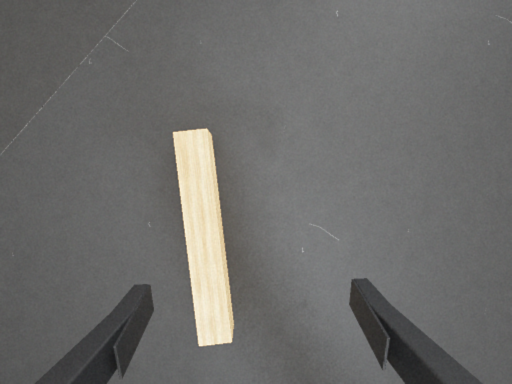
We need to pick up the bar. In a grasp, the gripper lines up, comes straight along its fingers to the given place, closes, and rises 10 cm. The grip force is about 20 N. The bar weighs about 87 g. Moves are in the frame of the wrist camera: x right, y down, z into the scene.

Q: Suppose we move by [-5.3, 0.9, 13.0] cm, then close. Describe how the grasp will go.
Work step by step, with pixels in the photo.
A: Open fingertips: [147, 252] and [241, 250]
Their height above the table: 1.4 cm
Way in: clear.
The fingers overlap it by 1.8 cm from their tips.
Width at the pads: 2.7 cm
Once gripped, the pads press on it head-on.
Weight: about 87 g
Center of mass: [205, 235]
The pads can hold that.
Answer: It's held firmly, and lifts cleanly.

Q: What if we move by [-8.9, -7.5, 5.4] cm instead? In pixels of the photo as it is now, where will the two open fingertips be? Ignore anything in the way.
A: [38, 141] and [175, 139]

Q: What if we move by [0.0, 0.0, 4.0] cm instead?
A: [179, 270] and [327, 266]

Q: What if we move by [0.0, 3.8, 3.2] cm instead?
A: [174, 346] and [330, 341]

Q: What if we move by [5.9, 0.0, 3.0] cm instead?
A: [286, 276] and [442, 271]
